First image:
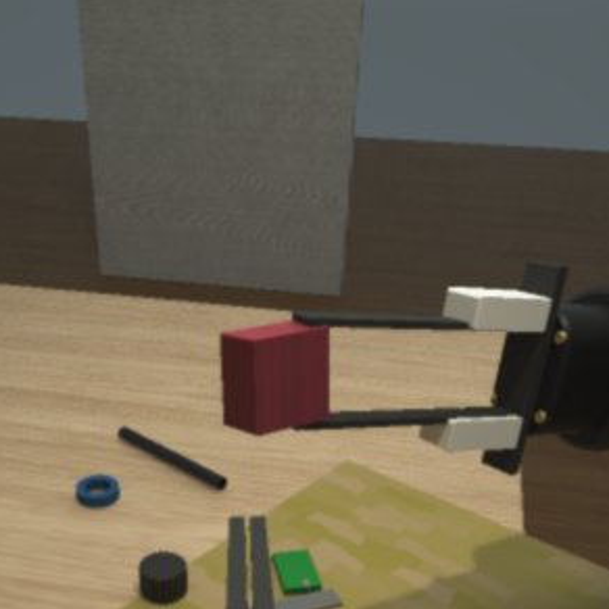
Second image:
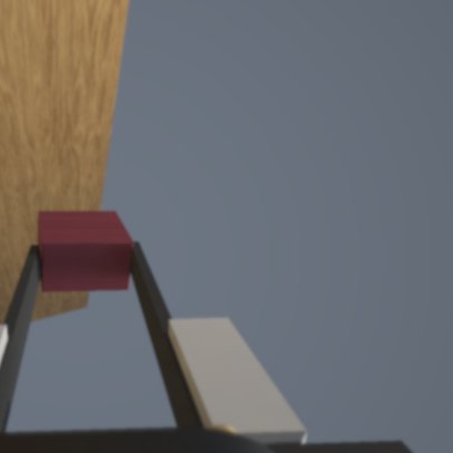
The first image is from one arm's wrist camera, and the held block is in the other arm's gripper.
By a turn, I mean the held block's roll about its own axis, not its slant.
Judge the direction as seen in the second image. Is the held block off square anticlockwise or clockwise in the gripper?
Clockwise
